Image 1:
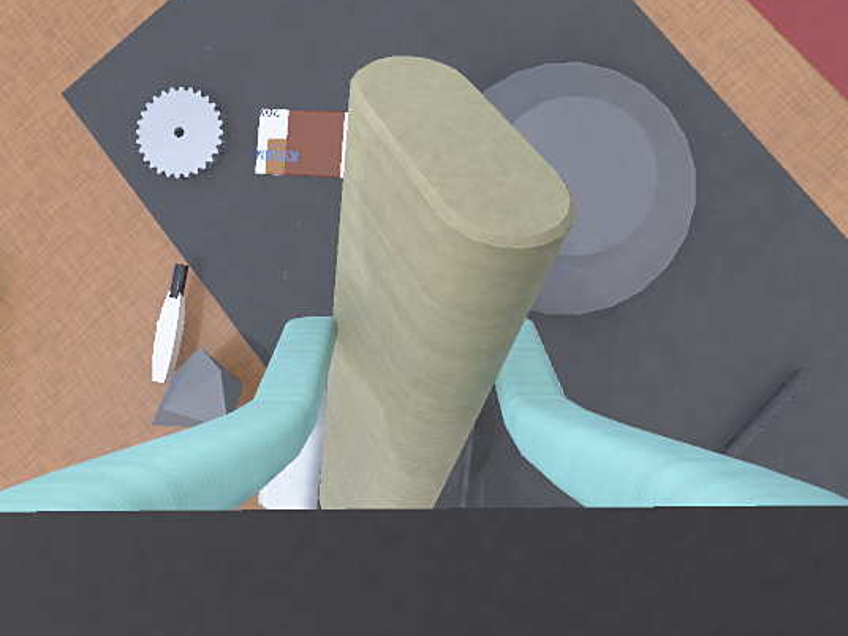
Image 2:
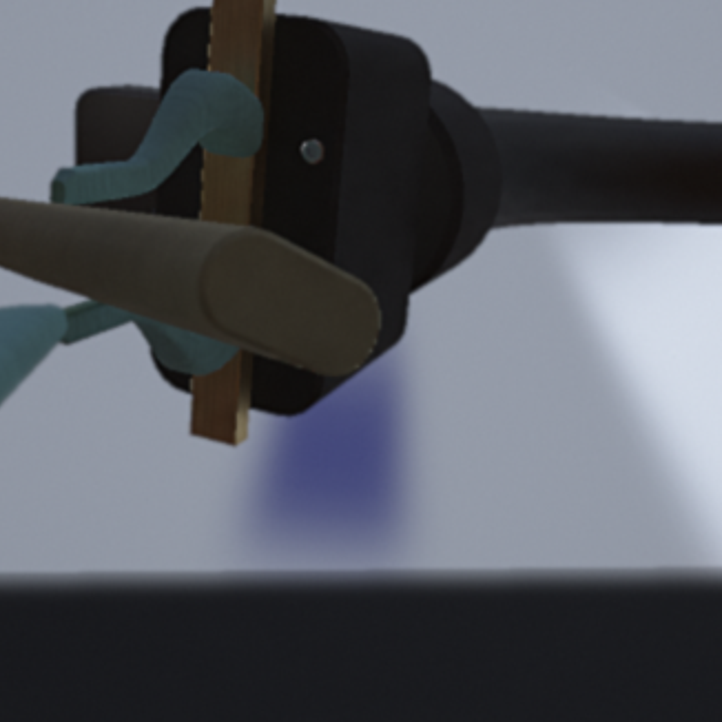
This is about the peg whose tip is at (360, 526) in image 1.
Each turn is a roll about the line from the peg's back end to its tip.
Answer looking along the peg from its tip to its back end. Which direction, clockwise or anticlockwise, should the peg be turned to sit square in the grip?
anticlockwise
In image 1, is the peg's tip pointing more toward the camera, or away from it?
away
